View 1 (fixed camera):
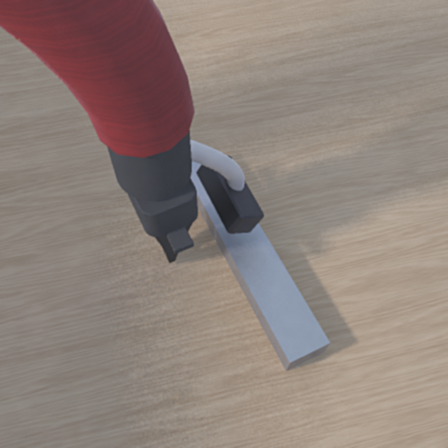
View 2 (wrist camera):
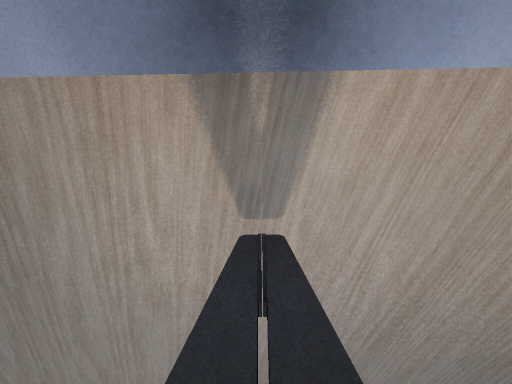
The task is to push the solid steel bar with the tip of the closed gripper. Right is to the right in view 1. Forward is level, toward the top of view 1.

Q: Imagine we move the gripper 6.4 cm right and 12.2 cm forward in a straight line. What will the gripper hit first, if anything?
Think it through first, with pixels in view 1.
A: Path of the gripper's tip: [169, 257] to [238, 152]
Height above the table: 0.6 cm to 0.6 cm
After 5.2 cm, a finger hits the solid steel bar at [206, 209].
Answer: The solid steel bar
